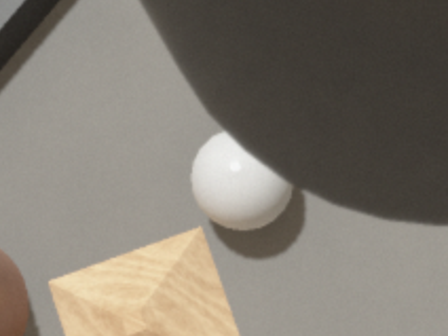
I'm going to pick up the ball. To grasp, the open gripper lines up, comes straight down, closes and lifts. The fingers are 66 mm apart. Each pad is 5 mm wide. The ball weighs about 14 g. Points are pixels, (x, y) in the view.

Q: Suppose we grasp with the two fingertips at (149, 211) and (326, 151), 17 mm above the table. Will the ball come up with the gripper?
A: Yes
